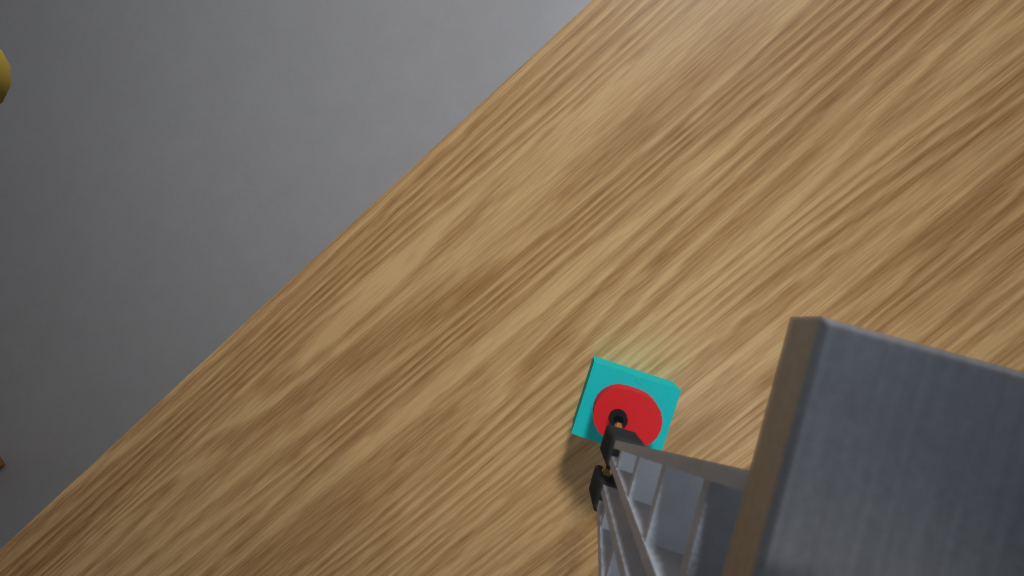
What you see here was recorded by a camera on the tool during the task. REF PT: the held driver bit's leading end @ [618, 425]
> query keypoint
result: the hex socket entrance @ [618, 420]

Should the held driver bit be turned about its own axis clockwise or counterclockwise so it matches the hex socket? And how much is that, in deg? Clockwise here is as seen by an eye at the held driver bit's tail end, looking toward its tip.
Unclear from this view: probably between 29° clockwise and 3° counterclockwise. A closer look or another angle would help.

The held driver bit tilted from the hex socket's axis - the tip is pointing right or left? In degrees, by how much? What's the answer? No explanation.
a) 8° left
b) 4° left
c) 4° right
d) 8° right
d

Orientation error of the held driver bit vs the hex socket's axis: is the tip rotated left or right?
right

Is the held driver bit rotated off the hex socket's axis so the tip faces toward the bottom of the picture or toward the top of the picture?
up

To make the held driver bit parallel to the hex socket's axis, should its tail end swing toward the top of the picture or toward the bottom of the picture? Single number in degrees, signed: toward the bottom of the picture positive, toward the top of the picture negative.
-5

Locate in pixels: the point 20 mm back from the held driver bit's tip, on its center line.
[613, 444]

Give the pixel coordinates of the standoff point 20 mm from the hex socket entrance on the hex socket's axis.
[621, 433]

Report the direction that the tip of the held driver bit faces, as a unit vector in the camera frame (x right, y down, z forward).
[0.28, -0.09, 0.96]

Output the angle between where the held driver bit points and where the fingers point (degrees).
15

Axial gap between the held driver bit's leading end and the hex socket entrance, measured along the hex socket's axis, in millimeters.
Unclear when looking along the axis: roughly 2 to 25 mm. A side view would settle it.

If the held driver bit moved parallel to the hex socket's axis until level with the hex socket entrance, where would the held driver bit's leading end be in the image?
[617, 419]
